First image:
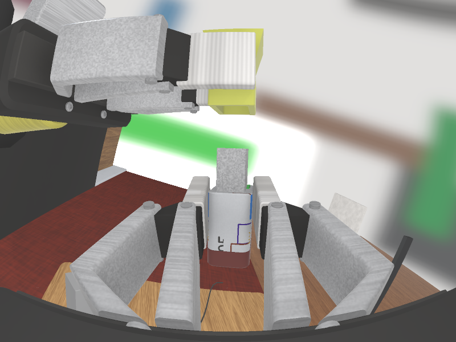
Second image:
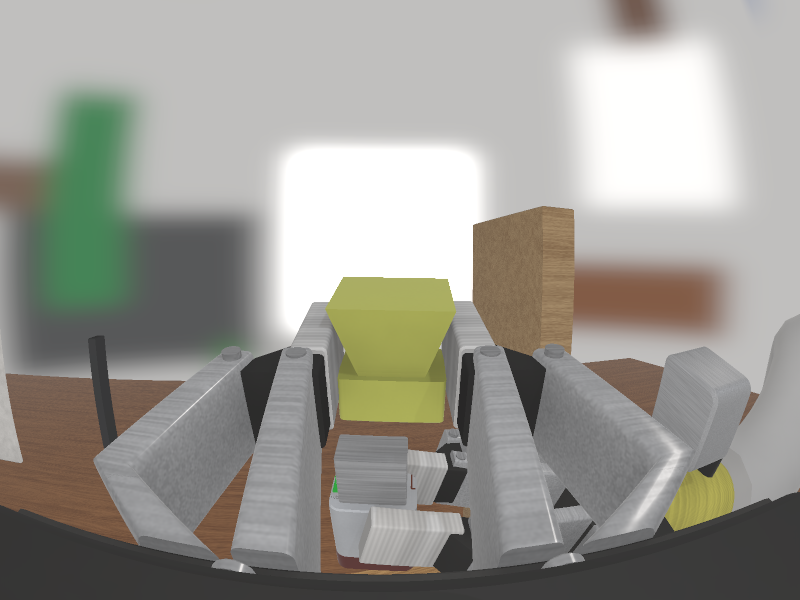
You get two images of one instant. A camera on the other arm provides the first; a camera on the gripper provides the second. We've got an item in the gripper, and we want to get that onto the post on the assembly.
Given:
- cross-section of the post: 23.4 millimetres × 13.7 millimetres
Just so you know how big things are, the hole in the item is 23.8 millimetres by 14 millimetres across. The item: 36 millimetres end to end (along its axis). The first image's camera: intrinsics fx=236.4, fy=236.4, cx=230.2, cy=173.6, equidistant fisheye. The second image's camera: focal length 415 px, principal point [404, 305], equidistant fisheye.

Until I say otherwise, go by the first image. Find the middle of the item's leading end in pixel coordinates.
[234, 110]
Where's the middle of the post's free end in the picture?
[234, 148]
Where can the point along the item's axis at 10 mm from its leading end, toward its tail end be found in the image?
[234, 90]
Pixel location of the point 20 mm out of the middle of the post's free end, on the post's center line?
[235, 109]
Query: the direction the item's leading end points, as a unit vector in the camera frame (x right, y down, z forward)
[-0.03, 0.99, 0.11]
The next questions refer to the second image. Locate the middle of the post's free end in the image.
[371, 448]
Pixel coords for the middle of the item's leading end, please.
[392, 403]
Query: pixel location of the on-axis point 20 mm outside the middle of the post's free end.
[369, 398]
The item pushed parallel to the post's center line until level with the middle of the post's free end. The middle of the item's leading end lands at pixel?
[393, 448]
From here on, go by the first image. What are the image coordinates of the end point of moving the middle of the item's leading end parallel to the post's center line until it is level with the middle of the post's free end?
[233, 148]
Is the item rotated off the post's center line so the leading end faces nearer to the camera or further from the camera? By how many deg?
0 degrees
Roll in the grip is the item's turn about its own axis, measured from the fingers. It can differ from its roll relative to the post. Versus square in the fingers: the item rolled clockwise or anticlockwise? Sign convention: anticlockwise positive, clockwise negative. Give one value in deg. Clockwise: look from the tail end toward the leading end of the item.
-3
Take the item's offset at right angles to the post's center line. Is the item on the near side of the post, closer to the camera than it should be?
Yes
